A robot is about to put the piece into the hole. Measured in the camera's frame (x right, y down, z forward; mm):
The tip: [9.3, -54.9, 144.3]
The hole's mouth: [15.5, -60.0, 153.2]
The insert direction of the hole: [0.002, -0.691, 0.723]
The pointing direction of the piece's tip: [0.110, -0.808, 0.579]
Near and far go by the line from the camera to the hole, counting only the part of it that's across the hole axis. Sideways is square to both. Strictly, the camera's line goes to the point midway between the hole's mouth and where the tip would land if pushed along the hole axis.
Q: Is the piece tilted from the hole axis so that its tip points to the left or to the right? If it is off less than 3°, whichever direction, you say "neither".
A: Right
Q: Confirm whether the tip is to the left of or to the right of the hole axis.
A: Left
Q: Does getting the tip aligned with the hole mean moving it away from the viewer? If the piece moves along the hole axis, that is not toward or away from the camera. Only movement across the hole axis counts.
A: Yes
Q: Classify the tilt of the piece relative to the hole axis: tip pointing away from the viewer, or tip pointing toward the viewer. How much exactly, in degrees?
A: 9° toward
